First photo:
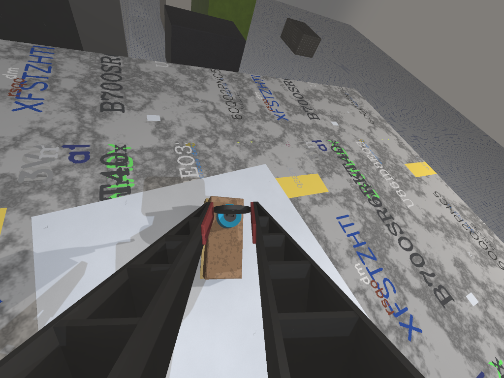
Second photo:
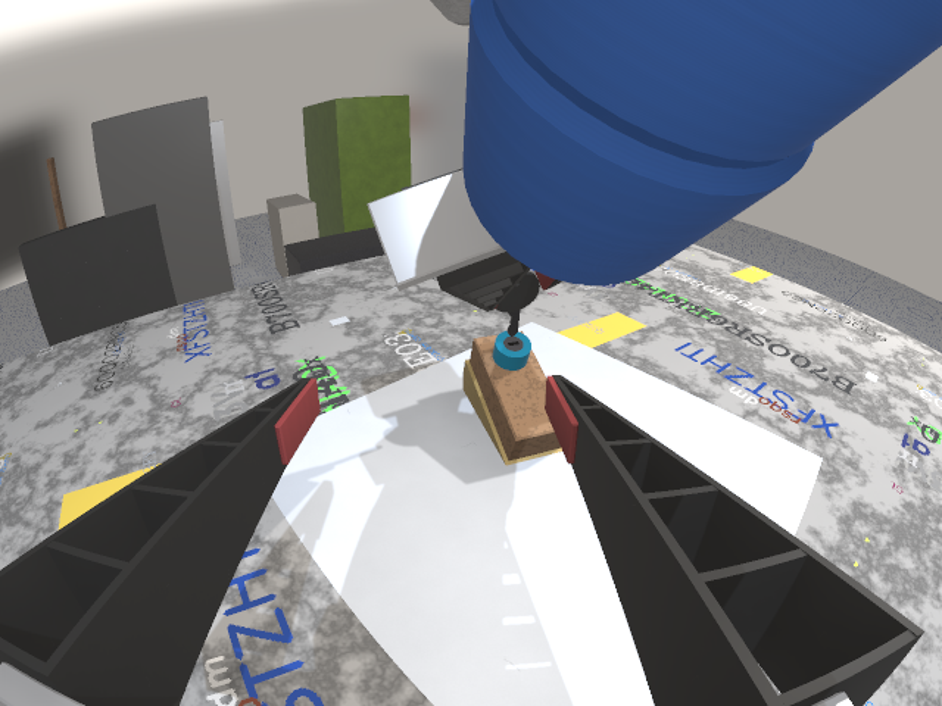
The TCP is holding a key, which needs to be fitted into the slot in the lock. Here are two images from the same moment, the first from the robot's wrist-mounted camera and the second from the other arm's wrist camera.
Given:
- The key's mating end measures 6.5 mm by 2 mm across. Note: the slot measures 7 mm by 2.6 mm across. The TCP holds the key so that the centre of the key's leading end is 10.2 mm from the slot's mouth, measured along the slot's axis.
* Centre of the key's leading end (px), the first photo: (228, 215)
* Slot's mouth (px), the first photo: (230, 215)
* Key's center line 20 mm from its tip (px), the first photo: (230, 212)
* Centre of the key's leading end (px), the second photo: (512, 335)
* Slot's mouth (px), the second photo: (513, 343)
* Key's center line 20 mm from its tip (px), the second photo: (513, 312)
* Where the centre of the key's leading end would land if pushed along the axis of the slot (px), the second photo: (509, 346)
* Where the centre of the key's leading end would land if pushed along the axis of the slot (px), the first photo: (226, 216)
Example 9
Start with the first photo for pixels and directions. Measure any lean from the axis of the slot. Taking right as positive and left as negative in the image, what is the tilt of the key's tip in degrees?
8°
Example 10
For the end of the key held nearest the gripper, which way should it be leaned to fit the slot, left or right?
right
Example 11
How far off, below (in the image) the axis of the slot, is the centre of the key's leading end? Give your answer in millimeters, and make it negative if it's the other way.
2
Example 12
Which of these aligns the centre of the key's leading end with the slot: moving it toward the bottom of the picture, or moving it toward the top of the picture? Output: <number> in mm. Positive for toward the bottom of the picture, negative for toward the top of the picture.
-2
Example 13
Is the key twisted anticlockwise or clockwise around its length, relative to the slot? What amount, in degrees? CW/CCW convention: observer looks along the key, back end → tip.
Can't tell exactly from this view: somewhere between 14 deg clockwise and 21 deg anticlockwise. A closer look or another angle would help.
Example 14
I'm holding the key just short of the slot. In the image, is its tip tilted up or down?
Up
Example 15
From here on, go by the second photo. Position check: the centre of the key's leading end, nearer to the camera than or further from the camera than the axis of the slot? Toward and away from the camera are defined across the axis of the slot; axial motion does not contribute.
Nearer
